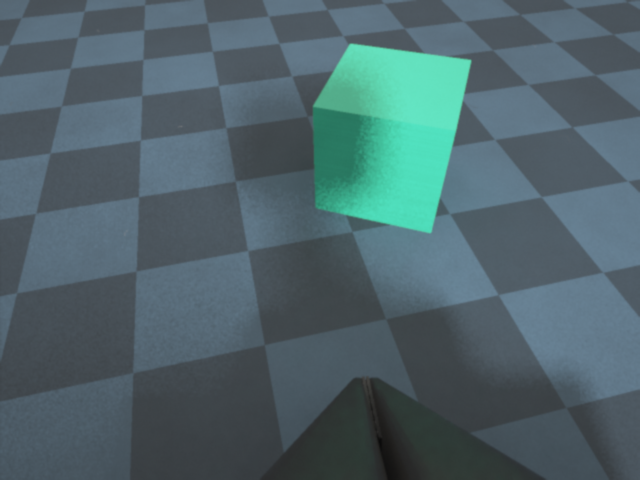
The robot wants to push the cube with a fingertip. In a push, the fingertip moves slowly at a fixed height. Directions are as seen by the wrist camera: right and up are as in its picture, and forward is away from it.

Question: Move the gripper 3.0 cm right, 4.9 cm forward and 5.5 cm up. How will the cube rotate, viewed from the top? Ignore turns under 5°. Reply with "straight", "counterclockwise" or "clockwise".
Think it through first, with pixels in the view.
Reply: The push goes from [365, 410] to [439, 193].
In the view, it goes mostly up.
The center of mass is at [390, 137]. Projected to the push's height, it's at [386, 167].
The push's line passes right of the center of mass.
Pushing up, right of the center of mass, turns it counterclockwise.
Answer: counterclockwise
